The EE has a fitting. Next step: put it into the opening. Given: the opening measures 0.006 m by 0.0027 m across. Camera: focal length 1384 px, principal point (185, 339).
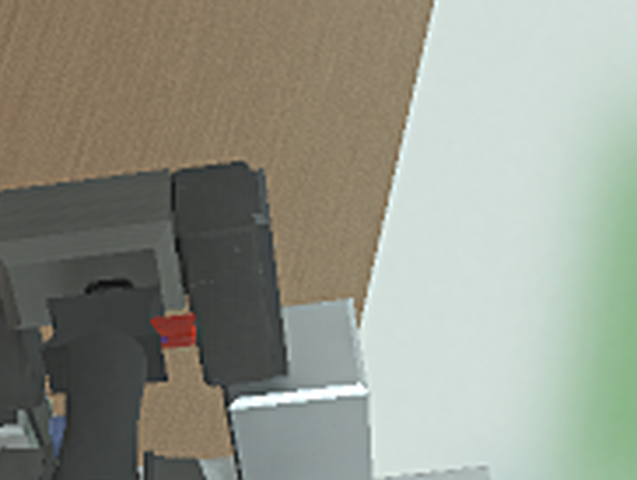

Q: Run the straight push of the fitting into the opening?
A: Yes. It's lined up and straight, so slide it straight in.
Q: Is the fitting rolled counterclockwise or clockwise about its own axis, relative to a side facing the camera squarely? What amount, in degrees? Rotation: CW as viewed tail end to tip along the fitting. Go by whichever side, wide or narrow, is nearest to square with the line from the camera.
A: 13° counterclockwise
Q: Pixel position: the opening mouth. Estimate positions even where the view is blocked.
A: (109, 290)
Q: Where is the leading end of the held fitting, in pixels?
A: (109, 294)
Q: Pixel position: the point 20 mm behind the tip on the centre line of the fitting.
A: (103, 389)
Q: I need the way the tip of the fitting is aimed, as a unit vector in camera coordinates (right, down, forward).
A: [-0.01, -0.59, 0.81]
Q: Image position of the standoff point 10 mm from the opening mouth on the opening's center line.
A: (106, 335)
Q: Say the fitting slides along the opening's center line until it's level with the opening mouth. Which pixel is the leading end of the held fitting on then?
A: (109, 290)
